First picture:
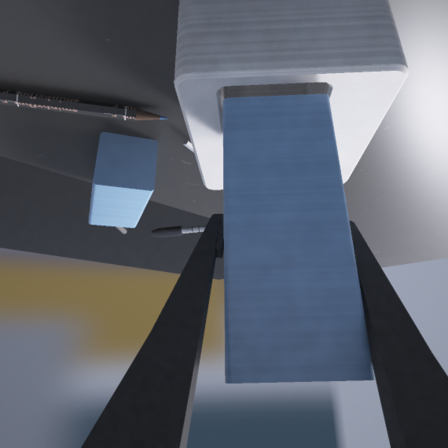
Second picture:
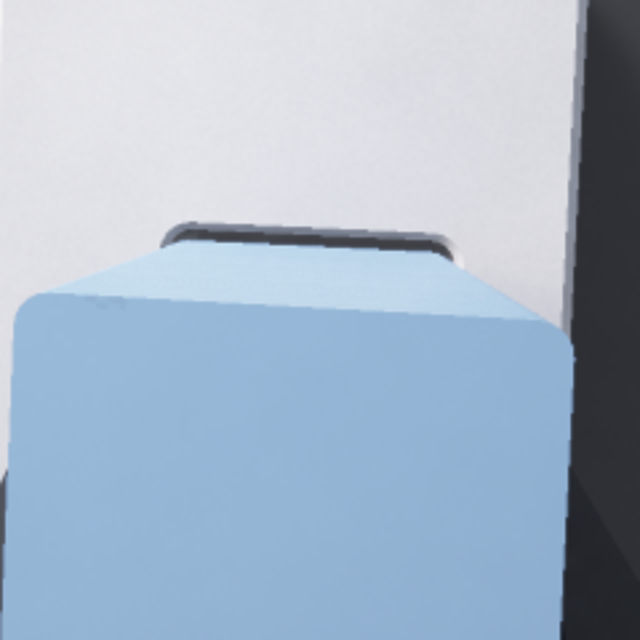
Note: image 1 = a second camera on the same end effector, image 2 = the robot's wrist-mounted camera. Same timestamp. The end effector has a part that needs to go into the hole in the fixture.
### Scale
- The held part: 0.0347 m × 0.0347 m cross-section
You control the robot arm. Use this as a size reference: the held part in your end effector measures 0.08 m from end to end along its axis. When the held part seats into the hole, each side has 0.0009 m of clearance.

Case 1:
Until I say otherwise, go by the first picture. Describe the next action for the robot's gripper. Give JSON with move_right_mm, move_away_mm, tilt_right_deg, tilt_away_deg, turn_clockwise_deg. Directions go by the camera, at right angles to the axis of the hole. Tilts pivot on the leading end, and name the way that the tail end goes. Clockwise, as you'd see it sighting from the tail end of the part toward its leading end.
{"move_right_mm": -0.2, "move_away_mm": 0.4, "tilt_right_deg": 0, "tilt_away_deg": 0, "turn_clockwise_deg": 0}
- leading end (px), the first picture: [273, 124]
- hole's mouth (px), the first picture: [271, 117]
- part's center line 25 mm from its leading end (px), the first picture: [278, 188]
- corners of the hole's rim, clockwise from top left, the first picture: [218, 88], [331, 83], [314, 139], [225, 143]
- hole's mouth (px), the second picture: [303, 377]
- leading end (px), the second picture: [301, 384]
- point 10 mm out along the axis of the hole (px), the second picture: [301, 390]
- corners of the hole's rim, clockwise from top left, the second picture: [167, 228], [457, 242], [443, 531], [156, 508]
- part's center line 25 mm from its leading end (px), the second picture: [296, 421]
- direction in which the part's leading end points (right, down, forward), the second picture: [0.15, -0.02, 0.99]
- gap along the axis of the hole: 4 mm
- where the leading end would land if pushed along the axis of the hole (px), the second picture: [302, 380]
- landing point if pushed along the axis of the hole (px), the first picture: [272, 116]
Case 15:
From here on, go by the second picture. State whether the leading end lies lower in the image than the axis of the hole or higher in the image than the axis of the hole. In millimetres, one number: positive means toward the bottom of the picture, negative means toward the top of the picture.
0
